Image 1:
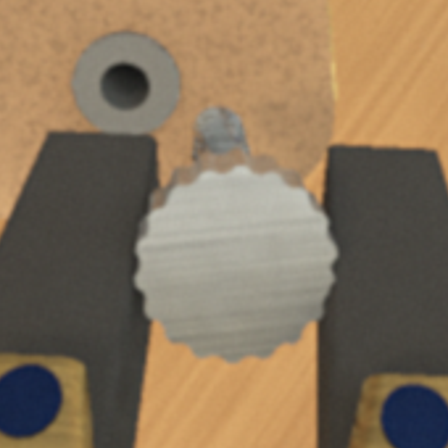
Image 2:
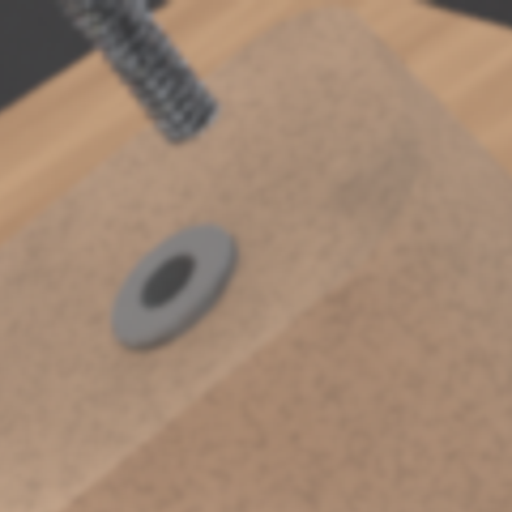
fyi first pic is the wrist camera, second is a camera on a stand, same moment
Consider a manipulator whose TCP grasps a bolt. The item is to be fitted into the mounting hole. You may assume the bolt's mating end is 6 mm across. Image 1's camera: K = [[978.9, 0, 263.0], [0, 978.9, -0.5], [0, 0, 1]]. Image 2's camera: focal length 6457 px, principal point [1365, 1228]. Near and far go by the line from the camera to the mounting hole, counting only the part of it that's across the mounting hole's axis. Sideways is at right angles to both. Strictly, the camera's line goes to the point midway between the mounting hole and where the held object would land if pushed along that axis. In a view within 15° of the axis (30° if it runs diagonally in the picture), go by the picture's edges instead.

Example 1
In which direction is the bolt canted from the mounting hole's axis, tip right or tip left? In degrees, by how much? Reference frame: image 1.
Left, 3 deg
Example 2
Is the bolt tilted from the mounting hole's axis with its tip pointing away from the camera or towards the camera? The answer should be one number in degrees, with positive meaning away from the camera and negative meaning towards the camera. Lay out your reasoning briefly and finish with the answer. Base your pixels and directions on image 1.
Tip at [217, 130]
30 mm back along its center line: [228, 205]
If it were straight, that would be at [195, 246]
The difference has a component of 47.5 px towards the camera
At about 10.86 px/mm, that's 47.5 / 10.86 = 4.4 mm
Its back end leans asin(4.4 / 30) = 8° that way, so its tip points away from the camera
Answer: 8
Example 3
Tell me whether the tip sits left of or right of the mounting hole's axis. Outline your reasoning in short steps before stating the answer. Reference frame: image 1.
Tip at [217, 130], mounting hole at [125, 86]
Gap along the axis ≈ 11.4 mm
Pushed straight in, it lands at [223, 100]
Its miss has a component of 97.4 px right
Scale that way ≈ 7.85 px/mm
Offset = 97.4 / 7.85 = 12.4 mm
Answer: Right
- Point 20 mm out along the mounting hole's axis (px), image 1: [95, 140]
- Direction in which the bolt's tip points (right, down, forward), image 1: [-0.08, -0.08, 0.99]
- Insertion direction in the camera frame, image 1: [0.02, -0.20, 0.98]
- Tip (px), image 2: [195, 126]
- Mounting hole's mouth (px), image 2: [167, 281]
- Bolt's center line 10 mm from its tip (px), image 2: [129, 38]
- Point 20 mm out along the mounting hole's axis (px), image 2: [19, 136]
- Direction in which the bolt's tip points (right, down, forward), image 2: [0.48, 0.67, 0.57]
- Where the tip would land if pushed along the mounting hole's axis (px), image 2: [278, 209]
